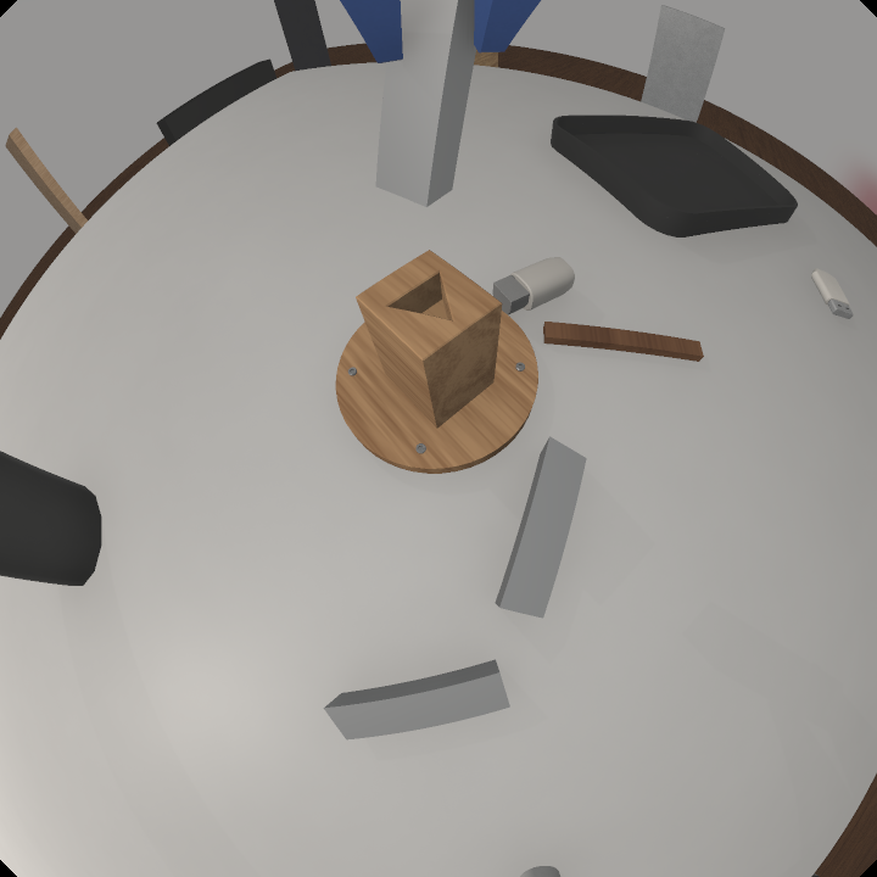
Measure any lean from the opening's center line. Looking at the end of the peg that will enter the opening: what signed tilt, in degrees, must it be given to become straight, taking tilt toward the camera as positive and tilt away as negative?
-16°

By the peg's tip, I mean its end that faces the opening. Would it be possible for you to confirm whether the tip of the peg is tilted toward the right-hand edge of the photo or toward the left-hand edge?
It is tilted toward the left-hand edge.

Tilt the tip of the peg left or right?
Right

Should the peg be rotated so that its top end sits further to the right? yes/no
no

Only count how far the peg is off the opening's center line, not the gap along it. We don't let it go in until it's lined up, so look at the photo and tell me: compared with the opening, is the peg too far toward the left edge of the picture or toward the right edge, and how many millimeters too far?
Toward the right edge, 2.0 mm

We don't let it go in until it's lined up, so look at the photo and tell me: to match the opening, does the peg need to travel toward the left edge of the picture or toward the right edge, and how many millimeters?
Toward the left edge, 2.0 mm

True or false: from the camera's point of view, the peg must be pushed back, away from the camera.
False

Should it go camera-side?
Yes.
